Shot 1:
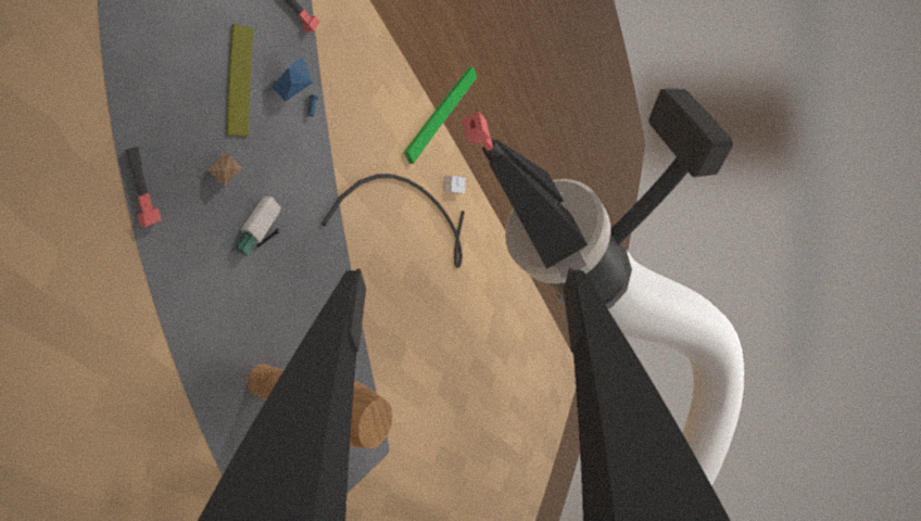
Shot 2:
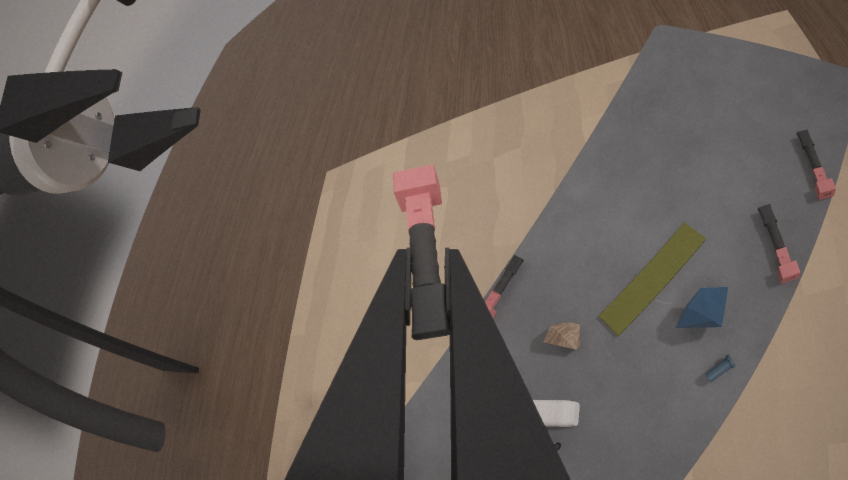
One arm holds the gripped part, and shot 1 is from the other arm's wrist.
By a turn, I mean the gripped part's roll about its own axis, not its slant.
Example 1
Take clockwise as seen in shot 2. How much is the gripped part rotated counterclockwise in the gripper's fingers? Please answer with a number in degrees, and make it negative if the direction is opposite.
+12
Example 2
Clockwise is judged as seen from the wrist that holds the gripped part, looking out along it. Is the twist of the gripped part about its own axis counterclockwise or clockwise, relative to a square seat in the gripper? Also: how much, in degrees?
12° counterclockwise
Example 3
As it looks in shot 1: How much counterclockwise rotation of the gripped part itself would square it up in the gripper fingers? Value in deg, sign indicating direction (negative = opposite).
+12
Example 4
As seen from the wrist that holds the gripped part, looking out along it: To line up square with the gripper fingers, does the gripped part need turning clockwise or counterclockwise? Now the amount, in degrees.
12° clockwise
